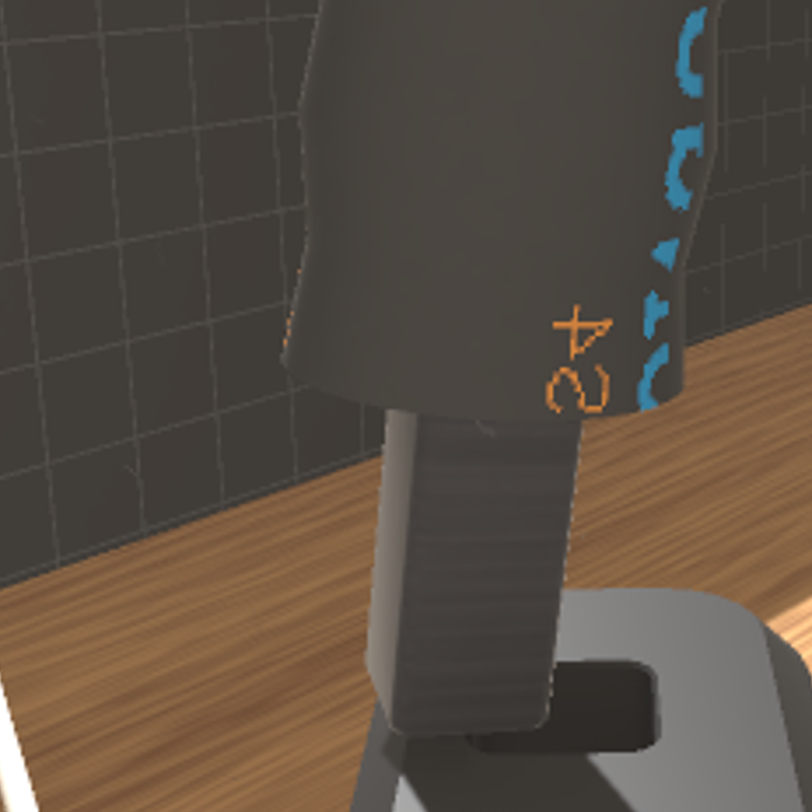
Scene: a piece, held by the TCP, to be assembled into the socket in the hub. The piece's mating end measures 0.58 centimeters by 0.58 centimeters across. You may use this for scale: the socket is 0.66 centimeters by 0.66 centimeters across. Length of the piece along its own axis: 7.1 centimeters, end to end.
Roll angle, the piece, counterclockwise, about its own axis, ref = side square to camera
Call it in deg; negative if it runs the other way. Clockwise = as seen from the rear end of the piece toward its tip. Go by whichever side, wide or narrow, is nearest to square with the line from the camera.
16

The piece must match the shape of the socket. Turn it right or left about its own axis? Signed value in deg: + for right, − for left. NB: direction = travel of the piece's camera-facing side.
-18

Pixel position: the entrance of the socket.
x=564, y=704

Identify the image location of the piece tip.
x=454, y=695

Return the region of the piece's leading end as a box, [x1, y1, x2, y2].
[361, 654, 552, 740]

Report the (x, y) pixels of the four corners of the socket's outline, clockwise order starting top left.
x=480, y=664, x=651, y=661, x=658, y=749, x=468, y=753

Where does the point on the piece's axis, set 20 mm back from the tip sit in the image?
x=509, y=155

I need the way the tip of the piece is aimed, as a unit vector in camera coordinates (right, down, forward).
[-0.12, 0.95, 0.28]

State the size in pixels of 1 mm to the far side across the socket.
13.4

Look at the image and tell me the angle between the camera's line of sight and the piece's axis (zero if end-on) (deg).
62°

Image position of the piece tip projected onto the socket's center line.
x=564, y=692

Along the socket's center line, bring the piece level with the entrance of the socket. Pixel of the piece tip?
x=454, y=707
